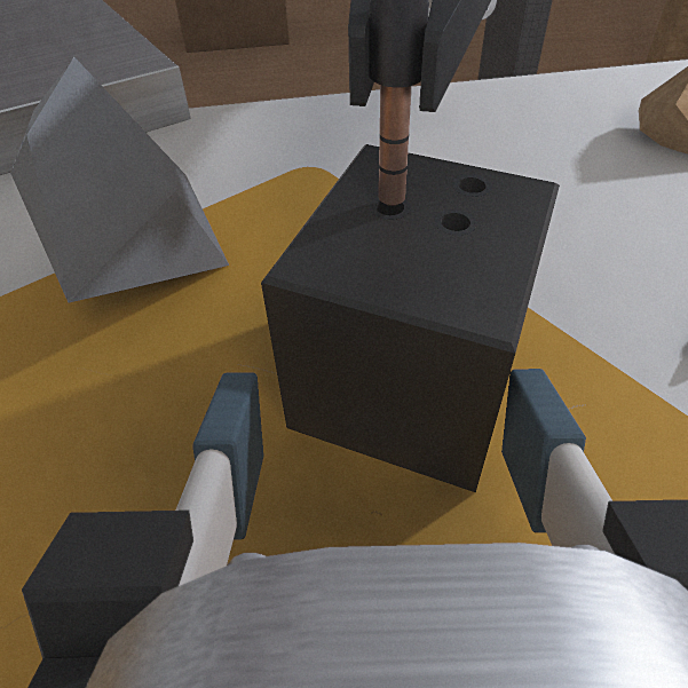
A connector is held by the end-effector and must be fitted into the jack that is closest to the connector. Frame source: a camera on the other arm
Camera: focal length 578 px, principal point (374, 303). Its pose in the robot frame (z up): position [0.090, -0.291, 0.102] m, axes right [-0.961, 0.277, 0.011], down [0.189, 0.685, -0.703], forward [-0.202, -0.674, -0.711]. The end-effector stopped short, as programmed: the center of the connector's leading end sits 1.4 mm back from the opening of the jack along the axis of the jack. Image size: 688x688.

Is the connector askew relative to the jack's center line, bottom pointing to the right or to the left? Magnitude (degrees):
0°
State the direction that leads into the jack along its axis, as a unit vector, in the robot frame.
[0.00, 0.00, -1.00]
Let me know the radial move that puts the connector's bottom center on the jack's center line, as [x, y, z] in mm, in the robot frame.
[0.6, 0.6, 0.0]
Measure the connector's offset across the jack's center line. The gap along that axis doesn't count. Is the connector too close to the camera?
No.
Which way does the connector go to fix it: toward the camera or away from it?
Toward the camera, 0.7 mm.
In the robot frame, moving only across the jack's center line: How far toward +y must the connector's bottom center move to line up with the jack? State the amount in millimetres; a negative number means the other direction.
0.6
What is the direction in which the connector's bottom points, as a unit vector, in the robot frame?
[0.00, 0.00, -1.00]
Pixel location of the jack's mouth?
(389, 207)
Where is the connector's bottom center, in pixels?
(391, 200)
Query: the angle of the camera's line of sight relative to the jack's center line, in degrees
54°
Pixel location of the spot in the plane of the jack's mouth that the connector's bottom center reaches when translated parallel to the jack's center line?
(391, 205)
